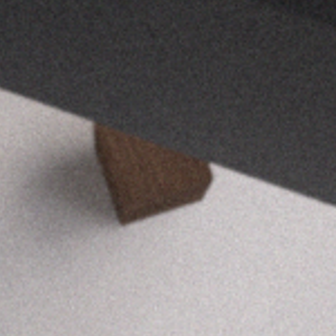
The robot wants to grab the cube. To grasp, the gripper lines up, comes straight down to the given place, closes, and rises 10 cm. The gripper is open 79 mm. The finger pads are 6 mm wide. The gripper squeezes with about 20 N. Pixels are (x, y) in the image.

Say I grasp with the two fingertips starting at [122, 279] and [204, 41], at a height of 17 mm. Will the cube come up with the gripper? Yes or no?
Yes
